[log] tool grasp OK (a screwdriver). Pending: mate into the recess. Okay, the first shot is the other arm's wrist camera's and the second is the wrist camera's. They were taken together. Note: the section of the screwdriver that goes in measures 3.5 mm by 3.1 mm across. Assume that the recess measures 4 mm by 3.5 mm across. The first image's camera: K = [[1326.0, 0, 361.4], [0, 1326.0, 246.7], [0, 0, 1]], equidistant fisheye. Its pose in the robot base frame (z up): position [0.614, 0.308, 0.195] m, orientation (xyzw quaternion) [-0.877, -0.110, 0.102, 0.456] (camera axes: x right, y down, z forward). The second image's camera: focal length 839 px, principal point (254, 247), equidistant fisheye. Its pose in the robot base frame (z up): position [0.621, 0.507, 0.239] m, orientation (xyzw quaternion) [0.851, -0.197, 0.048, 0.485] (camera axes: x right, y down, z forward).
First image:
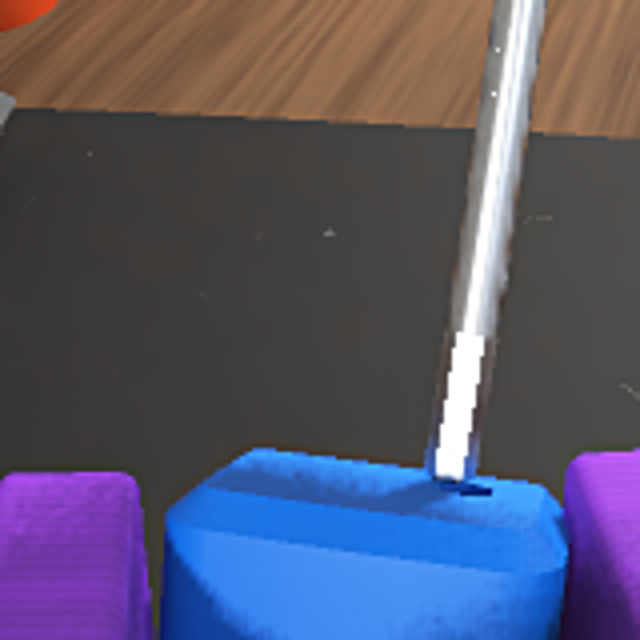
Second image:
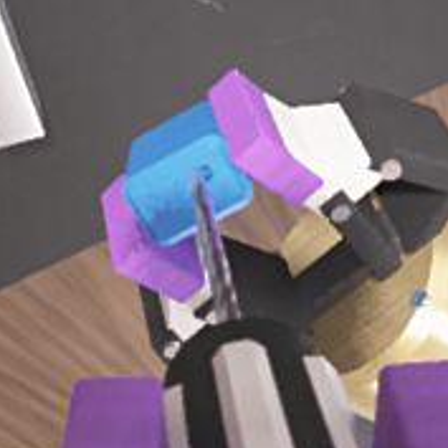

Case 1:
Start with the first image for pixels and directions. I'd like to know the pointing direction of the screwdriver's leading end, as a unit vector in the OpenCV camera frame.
[-0.14, 0.98, 0.10]
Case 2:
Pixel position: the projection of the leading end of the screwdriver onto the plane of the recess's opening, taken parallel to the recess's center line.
(448, 482)
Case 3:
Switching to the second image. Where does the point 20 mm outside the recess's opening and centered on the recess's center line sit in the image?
(206, 210)
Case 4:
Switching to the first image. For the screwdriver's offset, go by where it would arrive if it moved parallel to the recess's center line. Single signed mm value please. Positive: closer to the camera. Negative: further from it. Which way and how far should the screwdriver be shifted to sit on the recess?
1.5
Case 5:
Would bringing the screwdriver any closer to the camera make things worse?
No
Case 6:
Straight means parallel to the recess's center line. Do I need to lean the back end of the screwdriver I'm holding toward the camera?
No.
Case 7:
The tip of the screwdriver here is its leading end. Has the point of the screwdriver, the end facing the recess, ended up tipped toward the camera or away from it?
Away from it
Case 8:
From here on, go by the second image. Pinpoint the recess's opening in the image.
(204, 173)
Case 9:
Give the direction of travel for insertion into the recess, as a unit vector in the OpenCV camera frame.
[-0.07, -0.43, 0.90]
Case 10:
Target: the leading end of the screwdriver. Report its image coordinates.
(195, 172)
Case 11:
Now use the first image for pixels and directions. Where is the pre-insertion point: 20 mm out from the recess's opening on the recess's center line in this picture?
(497, 189)
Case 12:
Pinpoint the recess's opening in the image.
(467, 489)
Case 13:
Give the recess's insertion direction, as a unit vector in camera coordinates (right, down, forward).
[-0.09, 0.99, 0.05]
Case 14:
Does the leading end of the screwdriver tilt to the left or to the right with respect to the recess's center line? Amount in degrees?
Left, 3 degrees
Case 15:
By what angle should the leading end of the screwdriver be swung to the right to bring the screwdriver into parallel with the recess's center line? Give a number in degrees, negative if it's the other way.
+3
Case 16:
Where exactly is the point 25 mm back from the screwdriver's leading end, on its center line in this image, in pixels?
(505, 107)
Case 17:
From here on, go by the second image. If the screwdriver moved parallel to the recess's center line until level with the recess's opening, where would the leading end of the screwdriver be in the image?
(195, 171)
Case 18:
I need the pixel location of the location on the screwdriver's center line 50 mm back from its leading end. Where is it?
(221, 286)
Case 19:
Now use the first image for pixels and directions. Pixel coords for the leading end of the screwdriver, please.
(448, 476)
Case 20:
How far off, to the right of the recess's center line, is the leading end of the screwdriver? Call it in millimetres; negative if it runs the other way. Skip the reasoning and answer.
-1.3
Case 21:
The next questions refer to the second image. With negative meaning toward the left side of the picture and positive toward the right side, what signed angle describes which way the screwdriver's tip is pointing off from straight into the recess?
-4°
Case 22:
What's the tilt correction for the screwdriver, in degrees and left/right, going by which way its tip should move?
4° right
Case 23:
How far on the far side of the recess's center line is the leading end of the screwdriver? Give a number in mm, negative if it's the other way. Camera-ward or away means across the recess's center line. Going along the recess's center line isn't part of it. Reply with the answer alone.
-0.5
